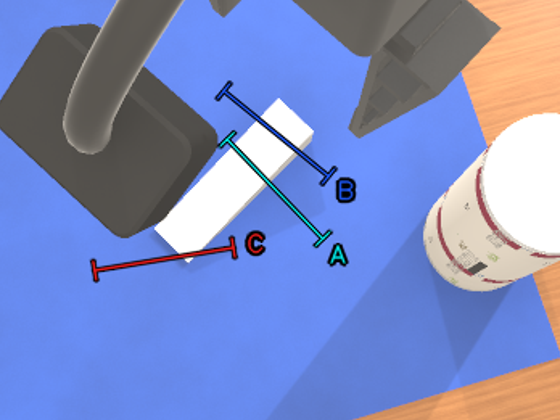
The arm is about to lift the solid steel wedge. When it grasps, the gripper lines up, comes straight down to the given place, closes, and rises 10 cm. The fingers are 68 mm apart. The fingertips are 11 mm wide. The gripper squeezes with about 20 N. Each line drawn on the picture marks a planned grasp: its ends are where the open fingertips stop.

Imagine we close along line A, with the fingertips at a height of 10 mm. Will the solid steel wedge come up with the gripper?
Yes
